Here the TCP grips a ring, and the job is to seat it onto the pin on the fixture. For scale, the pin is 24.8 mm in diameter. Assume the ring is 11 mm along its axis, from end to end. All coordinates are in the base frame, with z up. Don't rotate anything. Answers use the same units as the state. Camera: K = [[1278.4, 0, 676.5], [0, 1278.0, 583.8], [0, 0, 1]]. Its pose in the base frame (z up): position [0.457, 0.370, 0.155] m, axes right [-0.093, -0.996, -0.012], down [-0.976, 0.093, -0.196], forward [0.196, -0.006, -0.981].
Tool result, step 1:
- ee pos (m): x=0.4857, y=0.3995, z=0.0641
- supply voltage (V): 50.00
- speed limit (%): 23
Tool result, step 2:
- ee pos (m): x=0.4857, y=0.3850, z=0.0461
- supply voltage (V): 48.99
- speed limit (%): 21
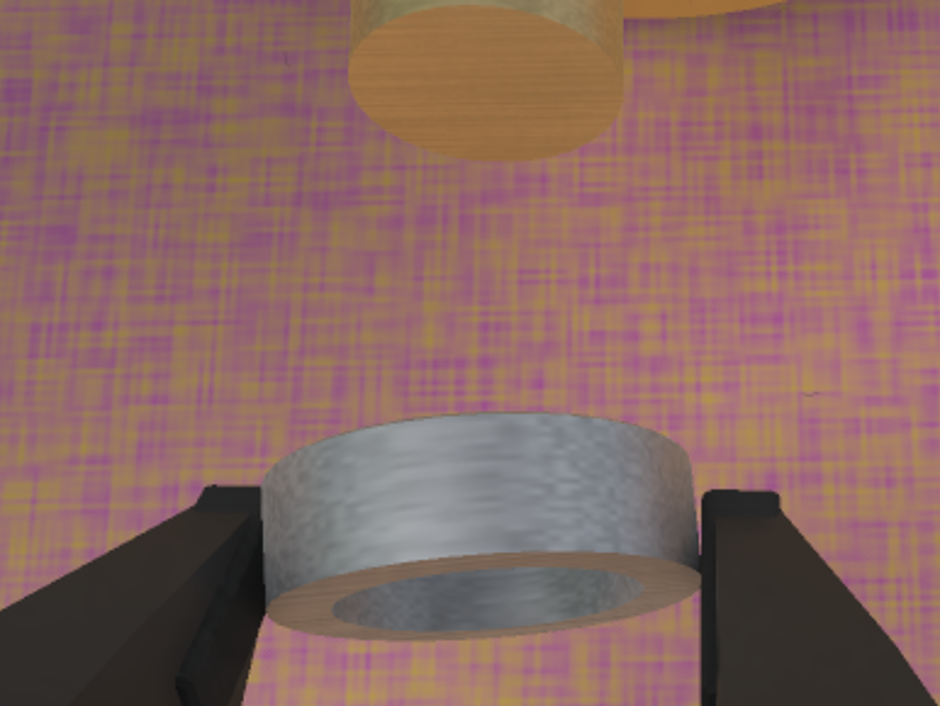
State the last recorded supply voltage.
48.99 V
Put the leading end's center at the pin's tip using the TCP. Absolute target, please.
x=0.5224, y=0.3821, z=0.0462
